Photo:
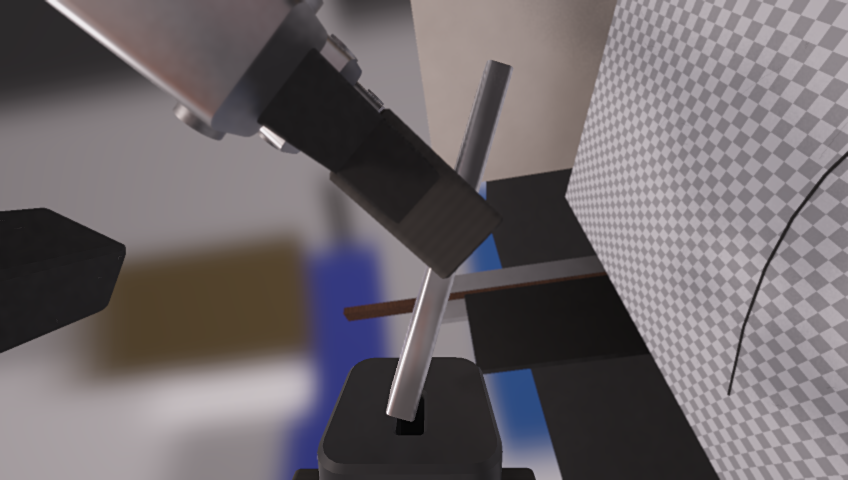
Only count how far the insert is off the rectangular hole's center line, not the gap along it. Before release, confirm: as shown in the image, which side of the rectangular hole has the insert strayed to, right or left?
Left
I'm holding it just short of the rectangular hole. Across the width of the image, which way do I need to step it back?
To the right.
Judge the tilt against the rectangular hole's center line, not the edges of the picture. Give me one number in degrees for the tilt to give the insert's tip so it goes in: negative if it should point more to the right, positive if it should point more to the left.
-17°
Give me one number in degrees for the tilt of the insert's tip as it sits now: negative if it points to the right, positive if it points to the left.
+17°
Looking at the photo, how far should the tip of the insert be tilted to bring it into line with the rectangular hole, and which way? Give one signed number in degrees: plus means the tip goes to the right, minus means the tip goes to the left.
17°
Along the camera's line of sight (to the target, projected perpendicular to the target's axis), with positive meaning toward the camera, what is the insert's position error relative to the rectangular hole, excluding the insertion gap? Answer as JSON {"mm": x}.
{"mm": 3}
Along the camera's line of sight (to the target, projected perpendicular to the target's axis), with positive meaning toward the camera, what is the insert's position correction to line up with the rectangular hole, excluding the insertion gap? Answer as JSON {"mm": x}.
{"mm": -3}
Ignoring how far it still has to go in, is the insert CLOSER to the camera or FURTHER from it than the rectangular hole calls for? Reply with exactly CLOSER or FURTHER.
CLOSER
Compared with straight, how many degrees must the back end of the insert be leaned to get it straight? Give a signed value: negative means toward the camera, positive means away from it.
-12°
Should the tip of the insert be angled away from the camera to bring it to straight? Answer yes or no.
yes
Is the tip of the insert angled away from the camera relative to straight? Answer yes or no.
no
